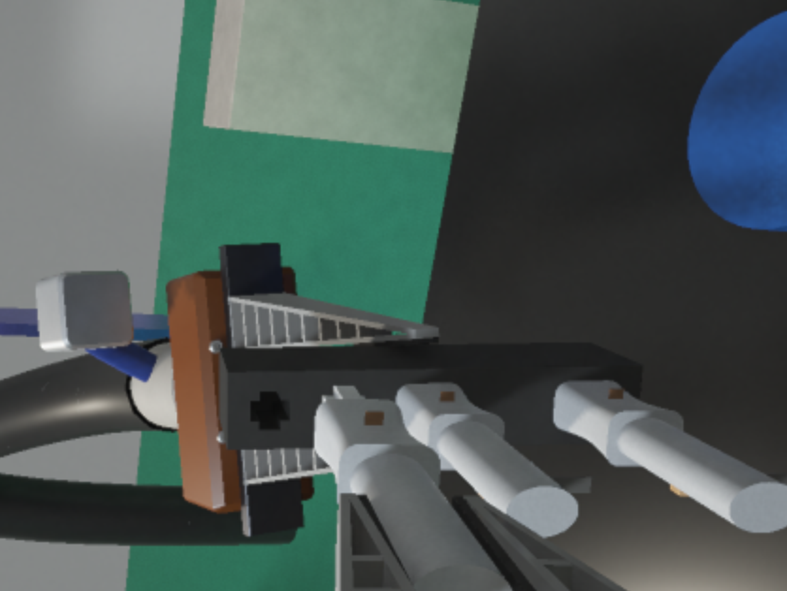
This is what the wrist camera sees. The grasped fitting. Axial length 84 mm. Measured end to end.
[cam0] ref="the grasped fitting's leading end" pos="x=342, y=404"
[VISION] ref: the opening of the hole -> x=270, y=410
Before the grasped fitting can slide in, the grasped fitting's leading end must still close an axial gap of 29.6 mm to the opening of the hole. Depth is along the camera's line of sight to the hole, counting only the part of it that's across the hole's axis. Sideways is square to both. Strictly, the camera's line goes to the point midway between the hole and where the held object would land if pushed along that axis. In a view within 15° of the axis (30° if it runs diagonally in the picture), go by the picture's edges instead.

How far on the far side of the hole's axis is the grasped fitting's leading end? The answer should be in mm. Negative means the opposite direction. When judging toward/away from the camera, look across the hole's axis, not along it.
-2.5

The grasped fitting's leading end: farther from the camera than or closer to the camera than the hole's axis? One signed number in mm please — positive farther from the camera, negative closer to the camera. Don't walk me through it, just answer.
-2.5

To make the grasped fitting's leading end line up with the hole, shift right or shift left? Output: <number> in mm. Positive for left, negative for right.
+15.3

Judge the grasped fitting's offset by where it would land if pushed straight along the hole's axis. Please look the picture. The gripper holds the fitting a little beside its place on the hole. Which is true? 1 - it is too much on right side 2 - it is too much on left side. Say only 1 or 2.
1

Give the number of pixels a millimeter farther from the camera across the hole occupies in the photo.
3.8

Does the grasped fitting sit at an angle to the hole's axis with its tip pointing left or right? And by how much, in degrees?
Right, 2°

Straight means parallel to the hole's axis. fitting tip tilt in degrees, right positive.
2

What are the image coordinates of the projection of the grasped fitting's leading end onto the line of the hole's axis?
x=287, y=448

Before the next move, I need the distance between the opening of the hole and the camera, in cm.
22.3 cm

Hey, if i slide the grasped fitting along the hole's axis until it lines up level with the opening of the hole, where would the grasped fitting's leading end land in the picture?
x=318, y=372

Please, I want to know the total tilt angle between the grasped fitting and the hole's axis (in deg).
2°
